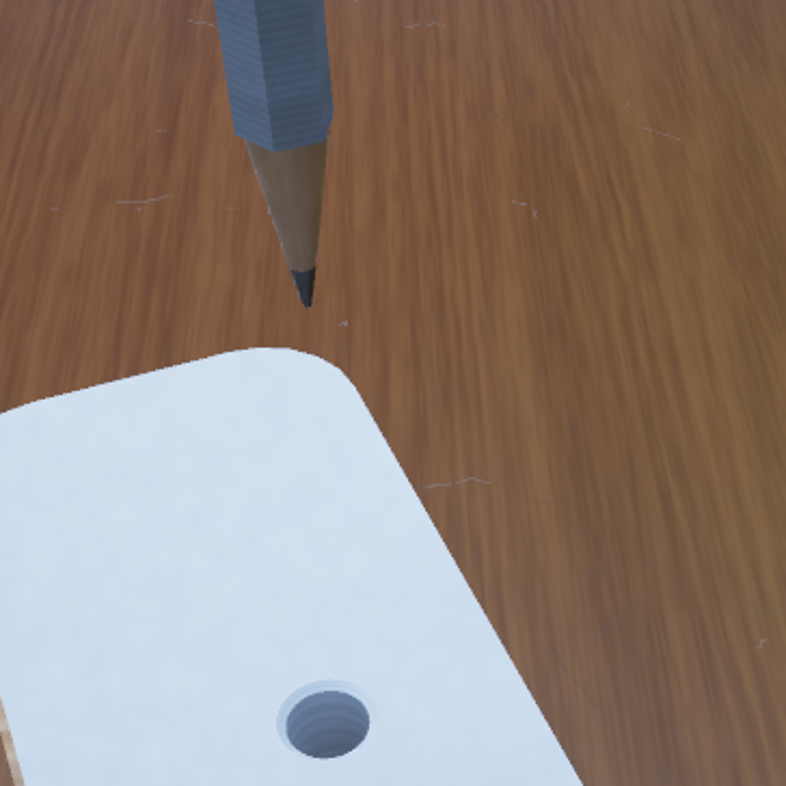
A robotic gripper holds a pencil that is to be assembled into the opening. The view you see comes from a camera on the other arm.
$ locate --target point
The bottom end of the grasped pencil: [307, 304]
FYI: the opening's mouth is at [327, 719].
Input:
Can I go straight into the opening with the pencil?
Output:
Not yet. Shift the pencil 3.2 mm left and 4.8 mm to the near side. Then push it straight in.

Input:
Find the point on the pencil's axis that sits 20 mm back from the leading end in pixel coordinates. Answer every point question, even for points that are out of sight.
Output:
[277, 60]

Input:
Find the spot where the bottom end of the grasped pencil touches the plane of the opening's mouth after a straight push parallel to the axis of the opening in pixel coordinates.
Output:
[353, 677]

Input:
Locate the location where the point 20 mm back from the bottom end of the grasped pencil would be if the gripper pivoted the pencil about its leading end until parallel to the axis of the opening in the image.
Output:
[277, 61]
